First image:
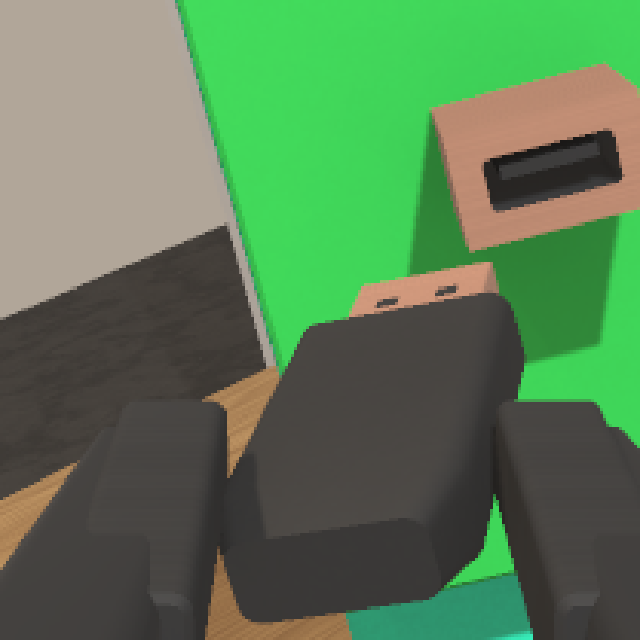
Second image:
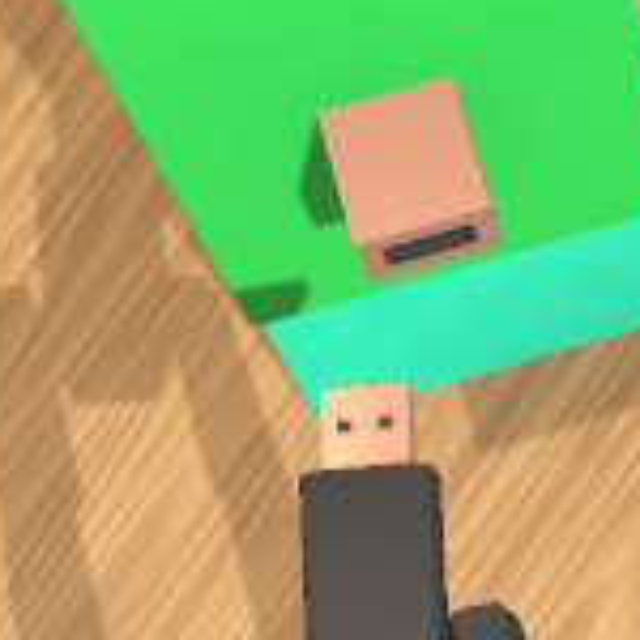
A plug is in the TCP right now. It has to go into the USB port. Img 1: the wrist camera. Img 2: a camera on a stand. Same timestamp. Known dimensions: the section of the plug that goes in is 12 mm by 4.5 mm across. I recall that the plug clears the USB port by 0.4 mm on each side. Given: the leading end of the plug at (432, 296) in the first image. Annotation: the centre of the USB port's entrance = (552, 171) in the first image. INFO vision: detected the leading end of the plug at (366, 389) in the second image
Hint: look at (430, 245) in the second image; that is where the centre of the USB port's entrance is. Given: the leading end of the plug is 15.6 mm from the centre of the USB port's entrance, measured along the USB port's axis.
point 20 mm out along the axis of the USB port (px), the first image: (580, 211)
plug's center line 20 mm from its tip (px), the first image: (398, 388)
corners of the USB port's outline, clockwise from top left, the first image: (480, 161), (612, 127), (623, 181), (493, 214)
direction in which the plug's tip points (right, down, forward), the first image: [0.20, -0.43, 0.88]
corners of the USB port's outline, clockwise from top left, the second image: (380, 249), (472, 223), (479, 241), (388, 267)
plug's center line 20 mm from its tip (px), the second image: (372, 531)
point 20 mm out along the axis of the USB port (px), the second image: (467, 373)
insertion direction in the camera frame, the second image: [-0.31, -0.90, 0.30]
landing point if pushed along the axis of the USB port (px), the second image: (338, 290)
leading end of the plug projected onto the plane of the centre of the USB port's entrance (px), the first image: (422, 257)
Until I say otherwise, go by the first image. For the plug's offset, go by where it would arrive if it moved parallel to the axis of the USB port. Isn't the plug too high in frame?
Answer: No
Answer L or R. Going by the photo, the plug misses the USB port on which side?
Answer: L
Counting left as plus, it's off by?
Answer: 12 mm
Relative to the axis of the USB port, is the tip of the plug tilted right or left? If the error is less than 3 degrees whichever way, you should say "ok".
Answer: right
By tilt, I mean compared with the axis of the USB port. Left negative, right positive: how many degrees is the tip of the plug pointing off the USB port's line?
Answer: 10.7°
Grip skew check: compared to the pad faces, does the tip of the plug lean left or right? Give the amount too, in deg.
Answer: right, 10.7 degrees
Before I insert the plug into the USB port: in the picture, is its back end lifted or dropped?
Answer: Dropped
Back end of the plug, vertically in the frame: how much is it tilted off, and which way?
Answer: 8.1°, down
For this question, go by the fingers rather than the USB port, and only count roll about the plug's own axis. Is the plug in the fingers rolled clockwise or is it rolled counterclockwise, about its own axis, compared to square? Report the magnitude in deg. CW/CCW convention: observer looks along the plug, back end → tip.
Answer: counterclockwise, 15.7 degrees
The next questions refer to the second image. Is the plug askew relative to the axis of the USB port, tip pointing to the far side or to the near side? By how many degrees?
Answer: near side, 6.1 degrees
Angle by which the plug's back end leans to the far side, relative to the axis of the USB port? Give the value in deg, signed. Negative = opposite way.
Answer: +6.1
